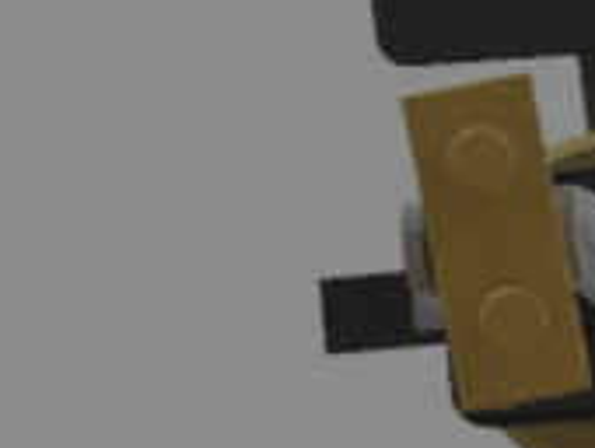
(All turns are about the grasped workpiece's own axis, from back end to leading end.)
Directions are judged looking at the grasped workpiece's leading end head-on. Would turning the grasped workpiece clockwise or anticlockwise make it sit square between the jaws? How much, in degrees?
5.7 degrees clockwise
